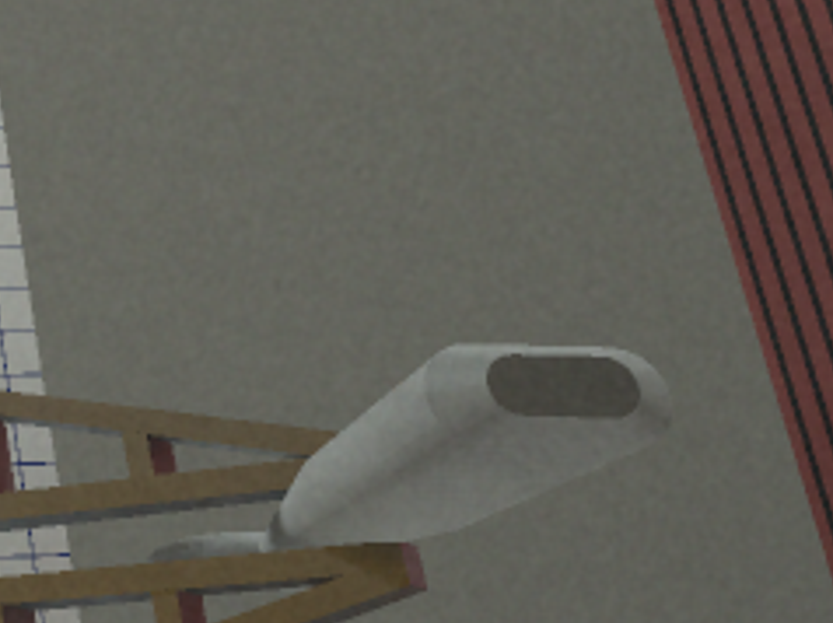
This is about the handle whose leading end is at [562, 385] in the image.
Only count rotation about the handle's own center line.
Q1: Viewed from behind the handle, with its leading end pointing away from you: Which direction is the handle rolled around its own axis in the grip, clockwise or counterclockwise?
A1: Counterclockwise
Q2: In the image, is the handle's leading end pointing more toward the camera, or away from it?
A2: Toward
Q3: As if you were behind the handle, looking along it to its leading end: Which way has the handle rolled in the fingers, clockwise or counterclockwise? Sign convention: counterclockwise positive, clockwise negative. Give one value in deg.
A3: +5
